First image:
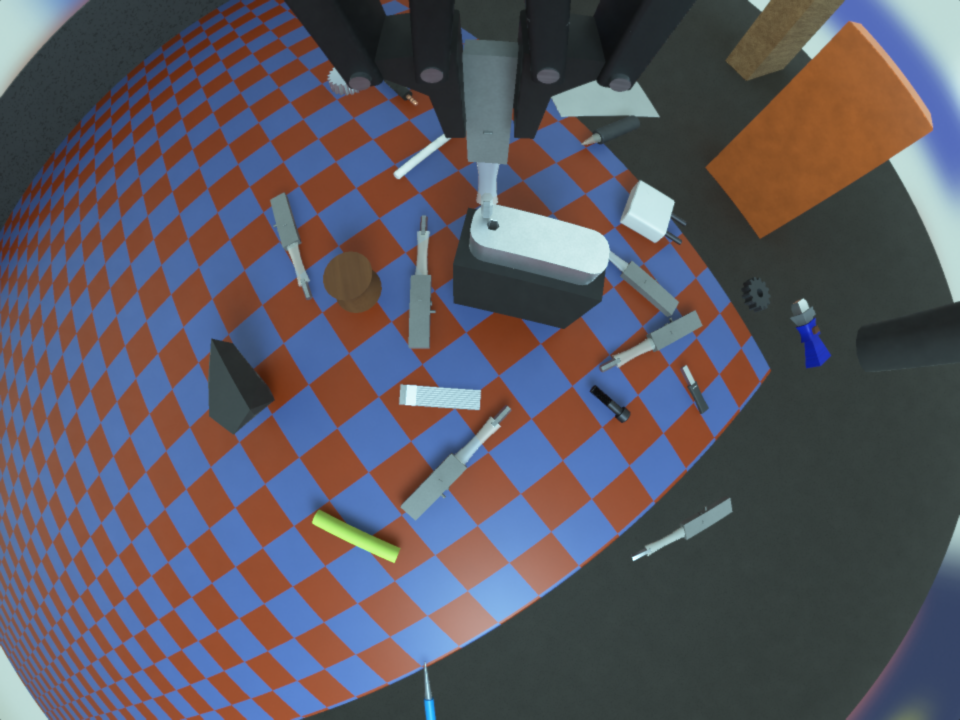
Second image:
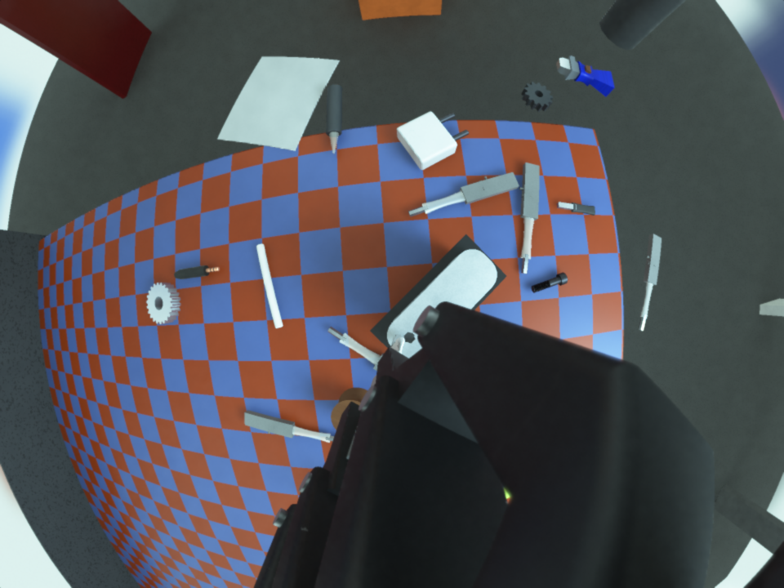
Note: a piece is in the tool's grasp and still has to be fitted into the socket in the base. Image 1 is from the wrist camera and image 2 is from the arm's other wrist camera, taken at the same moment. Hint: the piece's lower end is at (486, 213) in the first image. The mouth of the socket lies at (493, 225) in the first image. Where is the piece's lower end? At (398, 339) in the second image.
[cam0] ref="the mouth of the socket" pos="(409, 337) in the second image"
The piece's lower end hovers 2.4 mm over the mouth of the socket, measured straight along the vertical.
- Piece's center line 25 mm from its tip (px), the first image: (487, 183)
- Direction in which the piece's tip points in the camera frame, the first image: [0.00, 0.09, 1.00]
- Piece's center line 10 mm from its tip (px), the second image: (397, 344)
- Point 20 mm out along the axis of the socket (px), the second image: (409, 345)
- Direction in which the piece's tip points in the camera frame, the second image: [0.06, -0.09, 0.99]
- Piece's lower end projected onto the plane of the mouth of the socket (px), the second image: (398, 338)
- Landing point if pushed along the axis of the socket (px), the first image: (486, 216)
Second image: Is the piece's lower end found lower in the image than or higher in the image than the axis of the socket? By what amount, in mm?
Lower, 0.2 mm
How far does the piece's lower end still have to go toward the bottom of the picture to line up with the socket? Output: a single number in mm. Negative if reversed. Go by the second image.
-0.2
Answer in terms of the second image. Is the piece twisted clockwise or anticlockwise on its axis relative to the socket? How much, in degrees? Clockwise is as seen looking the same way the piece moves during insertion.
Anticlockwise, 7°
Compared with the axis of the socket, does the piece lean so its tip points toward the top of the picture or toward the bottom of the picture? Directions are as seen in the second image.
Up
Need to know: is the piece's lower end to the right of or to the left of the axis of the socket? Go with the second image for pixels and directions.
Left
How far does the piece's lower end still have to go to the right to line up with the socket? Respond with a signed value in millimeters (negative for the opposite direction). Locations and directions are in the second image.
5.1
